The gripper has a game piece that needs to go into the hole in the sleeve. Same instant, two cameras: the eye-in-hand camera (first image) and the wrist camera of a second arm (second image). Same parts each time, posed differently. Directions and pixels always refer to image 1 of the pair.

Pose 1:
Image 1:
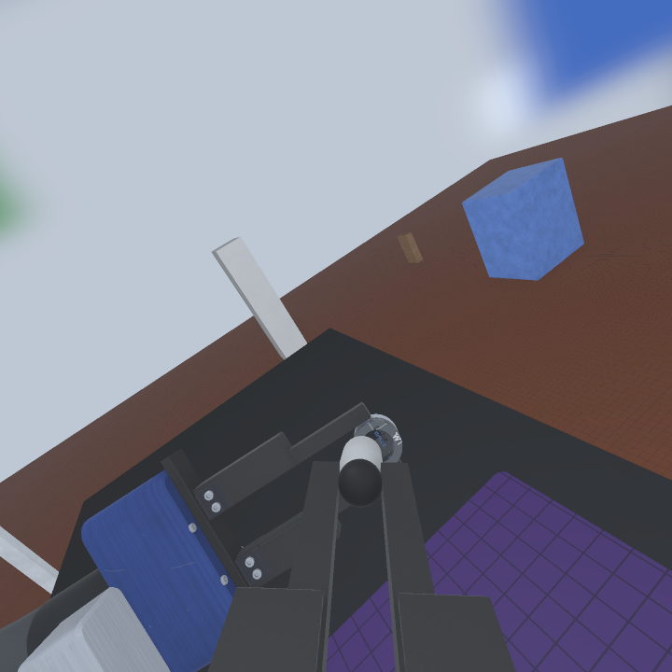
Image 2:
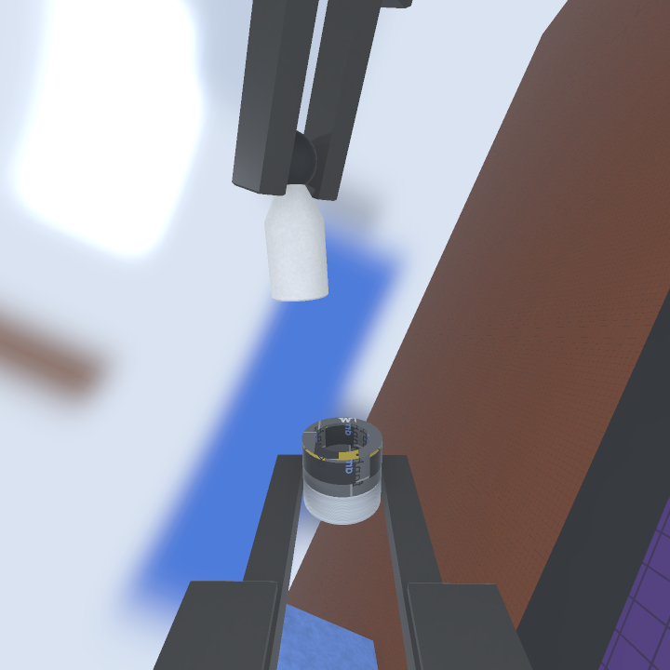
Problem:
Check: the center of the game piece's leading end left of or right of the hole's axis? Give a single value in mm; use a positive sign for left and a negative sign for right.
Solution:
8.8
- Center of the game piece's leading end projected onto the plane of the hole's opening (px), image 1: [361, 430]
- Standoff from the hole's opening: 47.9 mm

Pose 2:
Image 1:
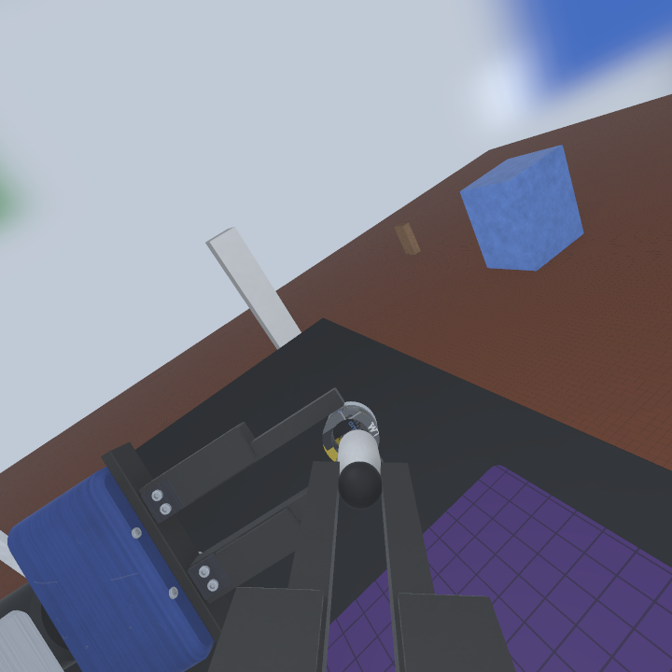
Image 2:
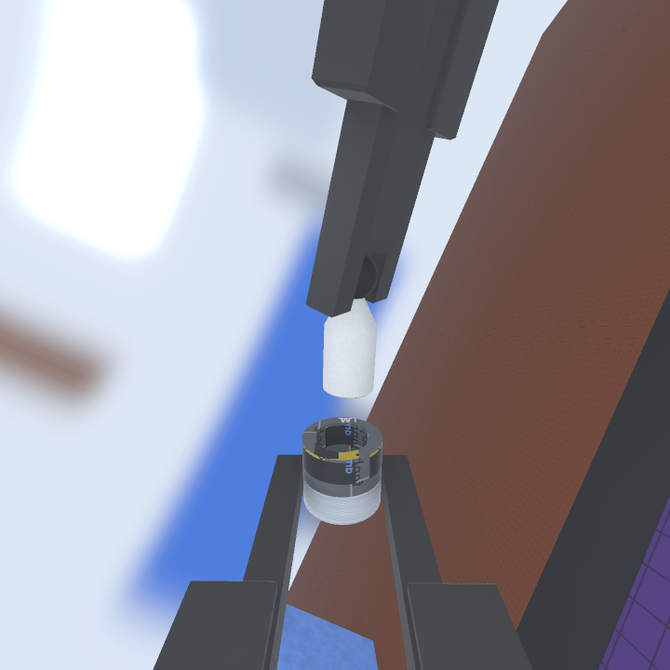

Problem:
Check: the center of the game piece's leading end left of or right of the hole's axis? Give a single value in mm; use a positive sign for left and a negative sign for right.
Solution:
-3.6
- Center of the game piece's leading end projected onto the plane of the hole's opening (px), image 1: [358, 438]
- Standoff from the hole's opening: 16.3 mm

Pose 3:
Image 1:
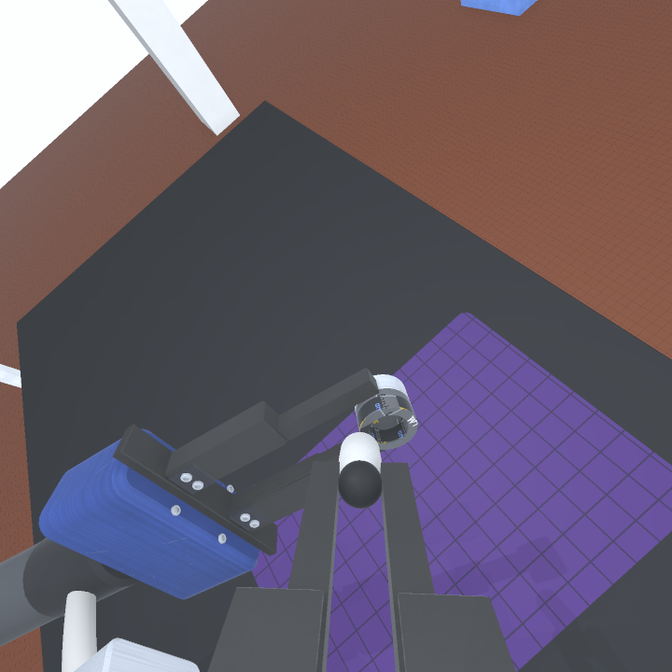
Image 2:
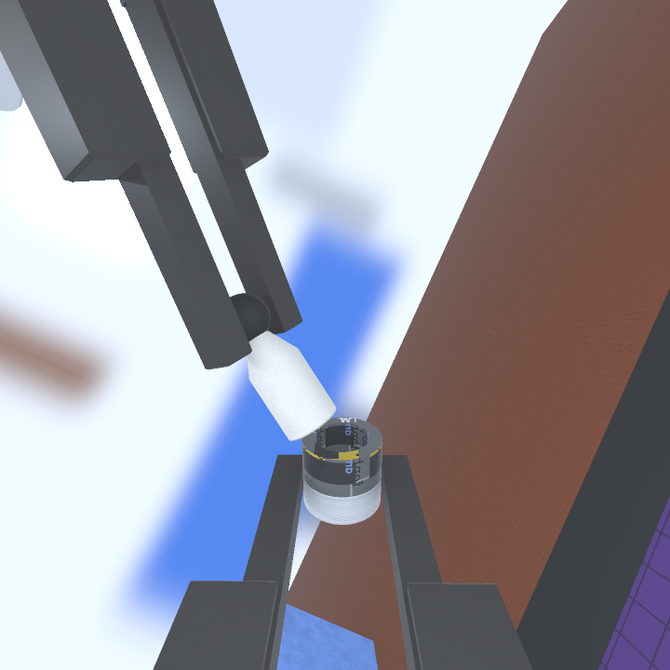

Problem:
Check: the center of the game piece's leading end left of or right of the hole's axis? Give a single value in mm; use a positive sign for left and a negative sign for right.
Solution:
14.6
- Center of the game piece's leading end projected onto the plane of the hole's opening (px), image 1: [356, 431]
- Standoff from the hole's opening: 11.4 mm
